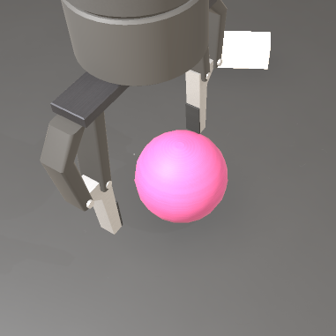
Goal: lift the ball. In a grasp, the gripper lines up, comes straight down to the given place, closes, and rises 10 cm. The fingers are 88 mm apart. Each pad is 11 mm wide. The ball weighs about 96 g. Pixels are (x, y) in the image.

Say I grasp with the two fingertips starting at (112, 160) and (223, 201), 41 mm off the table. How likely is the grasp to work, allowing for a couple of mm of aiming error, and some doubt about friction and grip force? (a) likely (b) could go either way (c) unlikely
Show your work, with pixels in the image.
Way in: clear.
The fingers overlap it by 25 mm from their tips.
Width at the pads: 61 mm
Once gripped, the pads press on it about 20° from head-on.
Weight: about 96 g
Center of mass: (181, 176), 13 mm horizontally from the middle of where it's gripped
The pads can hold that.
Answer: a
